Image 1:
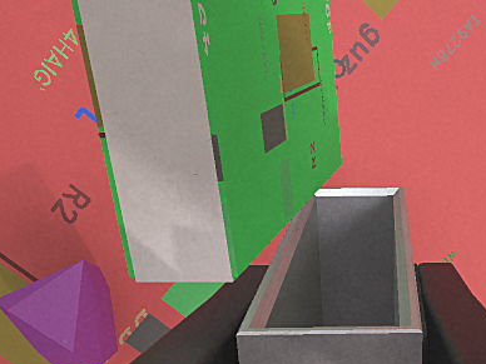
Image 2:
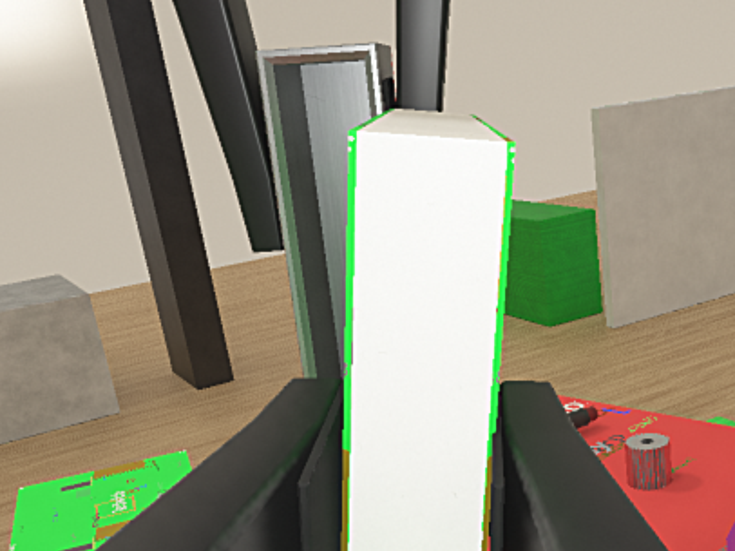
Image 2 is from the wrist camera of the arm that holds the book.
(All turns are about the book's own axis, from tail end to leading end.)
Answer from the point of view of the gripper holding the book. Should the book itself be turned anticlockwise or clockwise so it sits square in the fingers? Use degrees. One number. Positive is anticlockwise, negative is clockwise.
3

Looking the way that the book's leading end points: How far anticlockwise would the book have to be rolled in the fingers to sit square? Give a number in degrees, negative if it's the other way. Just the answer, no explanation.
3

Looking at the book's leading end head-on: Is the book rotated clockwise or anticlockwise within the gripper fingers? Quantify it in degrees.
3° anticlockwise
